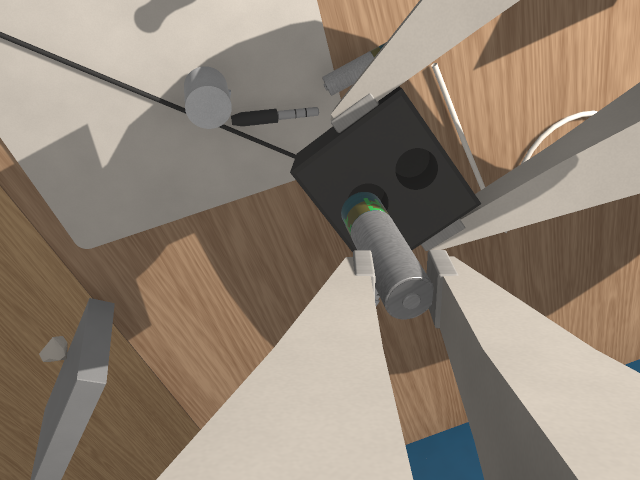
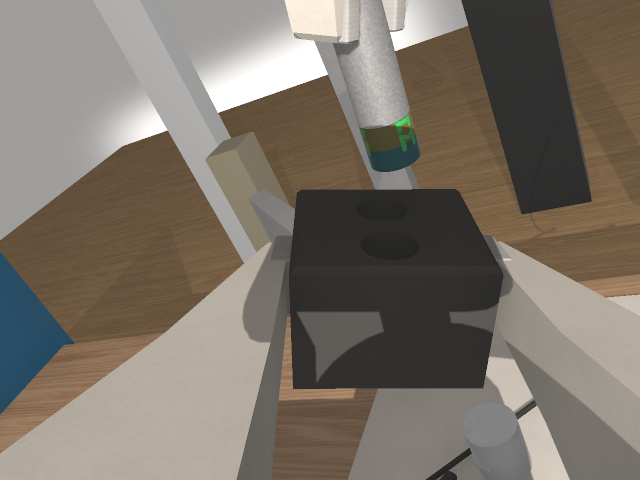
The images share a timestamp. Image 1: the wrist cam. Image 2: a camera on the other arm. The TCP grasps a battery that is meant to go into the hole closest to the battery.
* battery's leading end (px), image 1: [361, 210]
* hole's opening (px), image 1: [367, 203]
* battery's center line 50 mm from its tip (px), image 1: [410, 299]
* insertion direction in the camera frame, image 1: [0.03, -0.33, 0.94]
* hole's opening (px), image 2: [382, 209]
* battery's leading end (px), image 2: [395, 160]
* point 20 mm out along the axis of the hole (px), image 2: [385, 143]
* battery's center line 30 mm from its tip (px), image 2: [366, 56]
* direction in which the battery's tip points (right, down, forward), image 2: [0.32, 0.81, 0.50]
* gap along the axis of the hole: 14.6 mm
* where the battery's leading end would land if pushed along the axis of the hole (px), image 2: [392, 207]
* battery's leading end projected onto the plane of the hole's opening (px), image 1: [359, 198]

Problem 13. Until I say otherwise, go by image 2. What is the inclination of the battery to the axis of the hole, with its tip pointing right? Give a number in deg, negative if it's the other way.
18

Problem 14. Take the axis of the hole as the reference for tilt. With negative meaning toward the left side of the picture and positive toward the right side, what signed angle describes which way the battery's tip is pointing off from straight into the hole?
+18°

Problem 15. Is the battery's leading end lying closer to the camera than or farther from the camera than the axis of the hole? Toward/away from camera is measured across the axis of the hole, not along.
farther

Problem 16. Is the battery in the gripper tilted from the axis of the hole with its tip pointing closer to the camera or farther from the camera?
farther

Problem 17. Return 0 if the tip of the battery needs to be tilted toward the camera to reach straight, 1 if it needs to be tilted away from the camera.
0

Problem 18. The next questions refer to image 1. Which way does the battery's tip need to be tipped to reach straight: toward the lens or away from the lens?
Away from the lens, by 15°.

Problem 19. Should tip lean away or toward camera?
away
